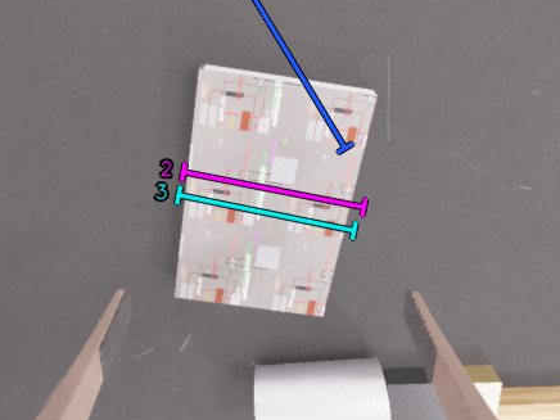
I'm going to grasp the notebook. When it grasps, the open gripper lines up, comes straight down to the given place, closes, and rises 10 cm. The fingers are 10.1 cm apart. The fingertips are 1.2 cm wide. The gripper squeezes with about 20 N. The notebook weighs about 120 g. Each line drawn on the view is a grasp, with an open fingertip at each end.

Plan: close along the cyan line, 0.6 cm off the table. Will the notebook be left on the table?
No.
